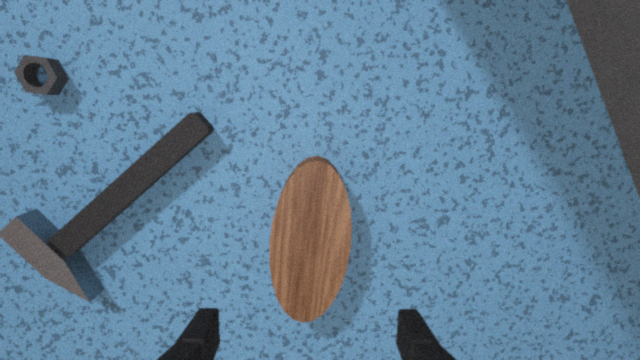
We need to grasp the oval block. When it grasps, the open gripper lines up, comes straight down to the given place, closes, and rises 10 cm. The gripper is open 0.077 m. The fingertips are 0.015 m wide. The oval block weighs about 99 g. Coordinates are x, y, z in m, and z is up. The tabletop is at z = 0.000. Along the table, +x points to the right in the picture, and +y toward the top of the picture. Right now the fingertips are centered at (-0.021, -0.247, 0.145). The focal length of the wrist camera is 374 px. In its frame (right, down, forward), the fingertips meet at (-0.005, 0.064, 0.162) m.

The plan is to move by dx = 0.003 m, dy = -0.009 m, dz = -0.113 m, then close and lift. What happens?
The fingers miss it, and close on air.

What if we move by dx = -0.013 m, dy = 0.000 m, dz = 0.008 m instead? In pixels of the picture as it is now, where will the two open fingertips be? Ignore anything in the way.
(183, 338) and (370, 338)

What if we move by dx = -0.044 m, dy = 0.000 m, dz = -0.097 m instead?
(189, 244) and (301, 245)

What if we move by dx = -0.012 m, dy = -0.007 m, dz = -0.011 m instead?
(200, 327) and (366, 328)

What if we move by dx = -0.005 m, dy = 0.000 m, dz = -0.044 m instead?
(230, 278) and (370, 279)

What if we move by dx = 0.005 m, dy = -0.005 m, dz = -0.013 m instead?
(237, 319) and (400, 320)

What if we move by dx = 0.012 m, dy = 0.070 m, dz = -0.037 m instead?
(254, 154) and (409, 156)

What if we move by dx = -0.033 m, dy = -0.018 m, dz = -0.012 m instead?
(157, 345) and (321, 346)

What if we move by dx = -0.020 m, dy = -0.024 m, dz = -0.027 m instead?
(194, 337) and (344, 338)
